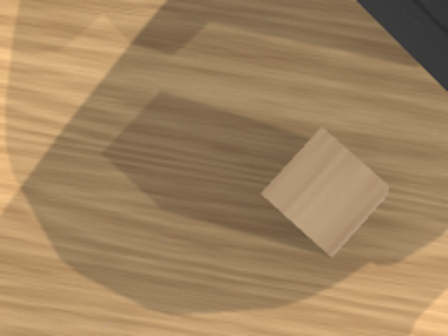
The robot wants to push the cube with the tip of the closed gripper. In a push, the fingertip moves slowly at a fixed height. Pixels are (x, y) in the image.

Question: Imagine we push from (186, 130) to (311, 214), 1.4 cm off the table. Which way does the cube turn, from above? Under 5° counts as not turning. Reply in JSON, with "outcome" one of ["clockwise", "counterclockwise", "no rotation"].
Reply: {"outcome": "counterclockwise"}
